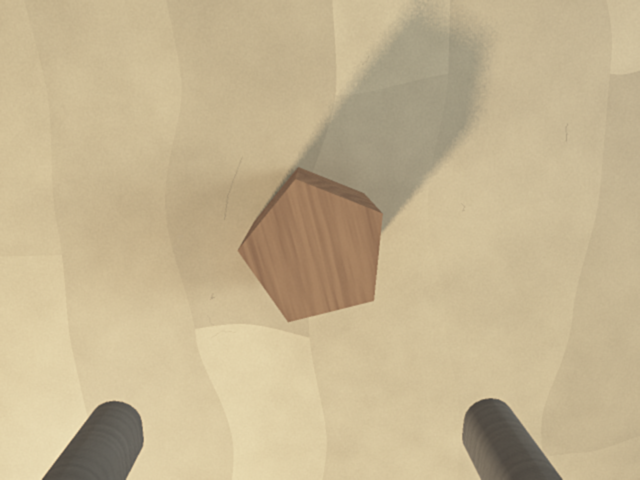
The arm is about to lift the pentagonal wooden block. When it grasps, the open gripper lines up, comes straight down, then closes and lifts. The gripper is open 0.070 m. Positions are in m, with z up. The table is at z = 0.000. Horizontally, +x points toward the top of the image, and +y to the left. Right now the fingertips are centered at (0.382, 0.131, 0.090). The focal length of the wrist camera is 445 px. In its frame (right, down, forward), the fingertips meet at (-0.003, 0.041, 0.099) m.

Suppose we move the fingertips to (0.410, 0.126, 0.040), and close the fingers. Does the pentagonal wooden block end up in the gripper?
Yes
